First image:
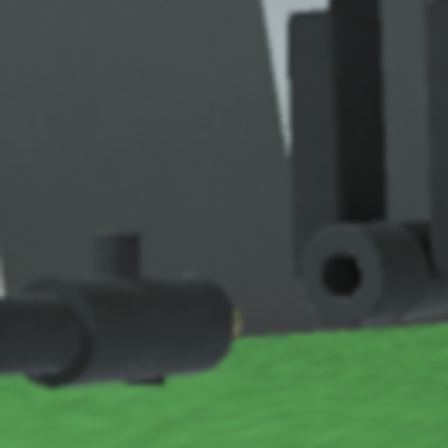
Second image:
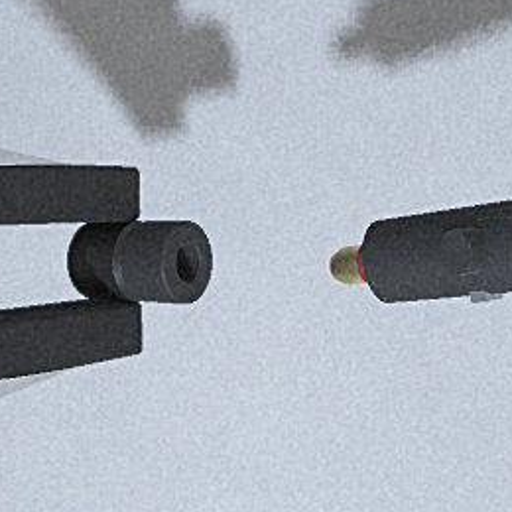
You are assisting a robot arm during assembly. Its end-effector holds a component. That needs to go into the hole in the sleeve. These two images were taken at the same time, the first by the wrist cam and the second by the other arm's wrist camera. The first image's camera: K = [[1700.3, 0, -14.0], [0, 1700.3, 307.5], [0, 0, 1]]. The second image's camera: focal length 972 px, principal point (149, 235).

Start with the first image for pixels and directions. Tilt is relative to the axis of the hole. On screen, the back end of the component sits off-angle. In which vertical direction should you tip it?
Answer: Down

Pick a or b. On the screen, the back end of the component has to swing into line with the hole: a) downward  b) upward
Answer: a

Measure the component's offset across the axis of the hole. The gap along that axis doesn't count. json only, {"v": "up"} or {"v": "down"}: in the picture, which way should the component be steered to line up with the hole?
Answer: {"v": "up"}

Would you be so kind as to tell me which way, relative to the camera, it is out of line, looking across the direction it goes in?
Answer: Away from the camera

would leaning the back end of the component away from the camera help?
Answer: yes

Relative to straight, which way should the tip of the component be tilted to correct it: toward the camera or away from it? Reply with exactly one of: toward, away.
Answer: toward
